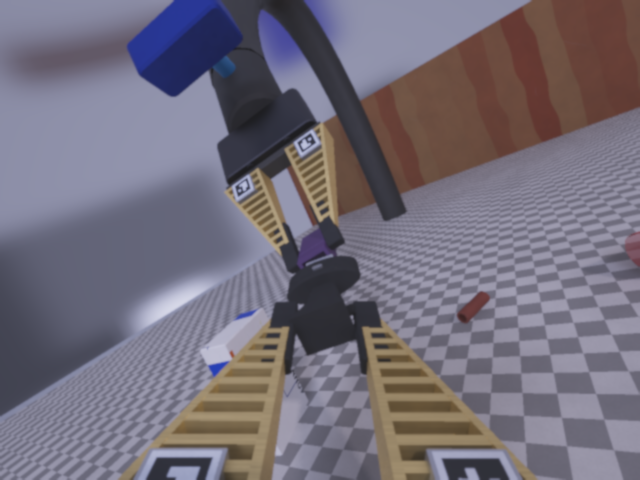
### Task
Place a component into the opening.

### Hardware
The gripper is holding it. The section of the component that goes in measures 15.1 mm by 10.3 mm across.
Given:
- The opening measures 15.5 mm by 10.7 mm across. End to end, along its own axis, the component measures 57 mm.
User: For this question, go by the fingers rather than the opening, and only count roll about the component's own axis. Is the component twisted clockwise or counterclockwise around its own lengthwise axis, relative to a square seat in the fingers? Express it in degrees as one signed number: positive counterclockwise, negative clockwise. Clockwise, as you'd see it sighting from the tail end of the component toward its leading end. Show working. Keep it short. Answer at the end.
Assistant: Across its leading end, its midline runs from (310, 270) to (334, 261)
Square in the fingers, that would run from (309, 266) to (335, 266)
So it's rolled about 21° counterclockwise
=> 21

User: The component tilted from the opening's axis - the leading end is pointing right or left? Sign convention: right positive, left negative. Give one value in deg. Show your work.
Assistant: Leading end at (322, 266)
50 mm back along its center line: (324, 318)
If it were straight, that would be at (321, 320)
The difference has a component of 2.9 px right
At about 2.49 px/mm, that's 2.9 / 2.49 = 1.2 mm
Its tail end leans asin(1.2 / 50) = 1° that way, so its leading end points left
=> -1

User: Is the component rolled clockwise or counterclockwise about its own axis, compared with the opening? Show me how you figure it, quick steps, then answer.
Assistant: Across its leading end, its midline runs from (310, 270) to (334, 261)
Matched to the opening, that would run from (311, 272) to (333, 259)
So it's rolled about 12° clockwise
=> Clockwise

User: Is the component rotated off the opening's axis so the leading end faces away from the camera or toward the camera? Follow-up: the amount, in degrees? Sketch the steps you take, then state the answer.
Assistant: Leading end at (322, 266)
50 mm back along its center line: (324, 318)
If it were straight, that would be at (321, 320)
The difference has a component of 1.7 px toward the camera
At about 2.1 px/mm, that's 1.7 / 2.1 = 0.8 mm
Its tail end leans asin(0.8 / 50) = 1° that way, so its leading end points away from the camera
=> Away, 1 degree

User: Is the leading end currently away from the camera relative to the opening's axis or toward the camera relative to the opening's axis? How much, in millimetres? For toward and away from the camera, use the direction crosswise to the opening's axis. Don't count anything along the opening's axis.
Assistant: Toward, 4.0 mm

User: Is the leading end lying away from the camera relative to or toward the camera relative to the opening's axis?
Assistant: Toward

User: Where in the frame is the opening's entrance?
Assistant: (317, 264)

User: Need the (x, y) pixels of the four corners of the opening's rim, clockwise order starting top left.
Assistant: (301, 264), (323, 250), (333, 264), (311, 277)

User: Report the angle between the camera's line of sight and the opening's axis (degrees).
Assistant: 25 degrees

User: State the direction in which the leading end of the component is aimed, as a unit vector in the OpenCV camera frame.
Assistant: [-0.01, -0.34, 0.94]

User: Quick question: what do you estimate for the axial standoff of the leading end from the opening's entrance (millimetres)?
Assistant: 10.6 mm

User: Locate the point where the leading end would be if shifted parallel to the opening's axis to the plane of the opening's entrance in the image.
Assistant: (322, 258)
